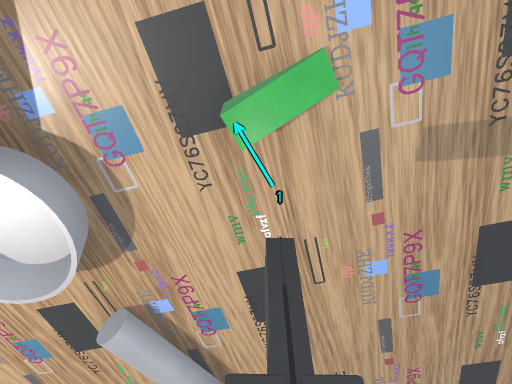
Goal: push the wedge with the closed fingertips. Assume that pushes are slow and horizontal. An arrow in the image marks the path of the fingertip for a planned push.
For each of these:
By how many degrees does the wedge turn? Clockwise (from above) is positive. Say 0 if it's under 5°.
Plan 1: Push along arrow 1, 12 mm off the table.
34
